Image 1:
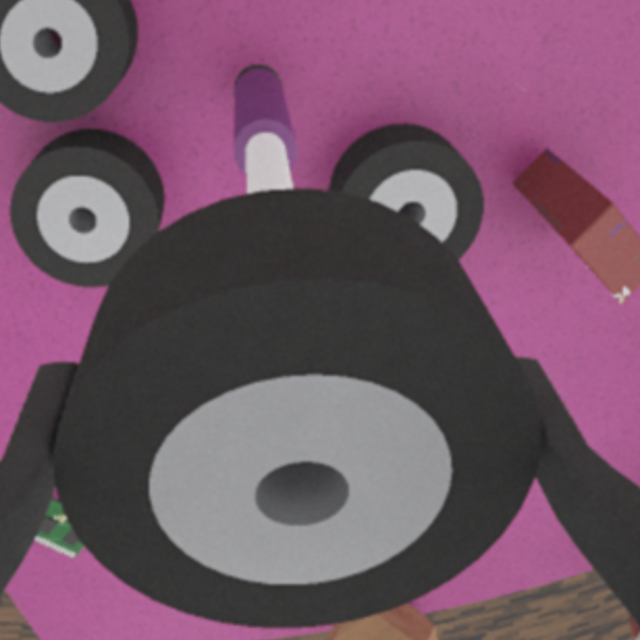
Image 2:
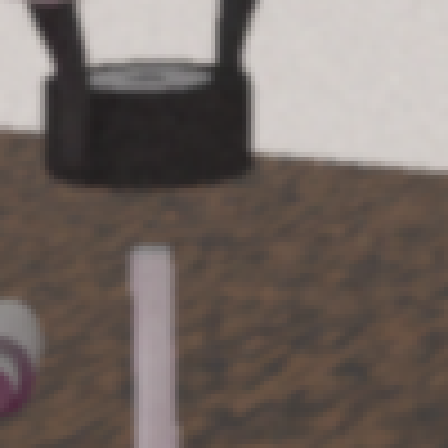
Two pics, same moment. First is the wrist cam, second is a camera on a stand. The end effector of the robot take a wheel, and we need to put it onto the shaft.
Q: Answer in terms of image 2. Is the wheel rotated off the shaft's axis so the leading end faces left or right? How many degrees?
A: 0 degrees

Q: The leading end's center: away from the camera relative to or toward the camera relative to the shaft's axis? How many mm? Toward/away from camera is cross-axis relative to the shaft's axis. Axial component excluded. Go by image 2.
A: 0 mm
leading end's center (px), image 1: (289, 372)
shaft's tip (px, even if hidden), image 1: (281, 294)
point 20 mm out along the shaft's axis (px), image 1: (289, 372)
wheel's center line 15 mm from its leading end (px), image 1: (297, 452)
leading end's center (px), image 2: (149, 167)
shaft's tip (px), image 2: (151, 251)
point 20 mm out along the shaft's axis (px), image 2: (149, 167)
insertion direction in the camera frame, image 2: [0.03, 1.00, -0.02]
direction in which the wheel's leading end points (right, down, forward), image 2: [0.03, 1.00, -0.02]
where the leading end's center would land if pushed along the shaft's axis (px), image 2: (151, 251)
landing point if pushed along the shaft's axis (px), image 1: (281, 294)
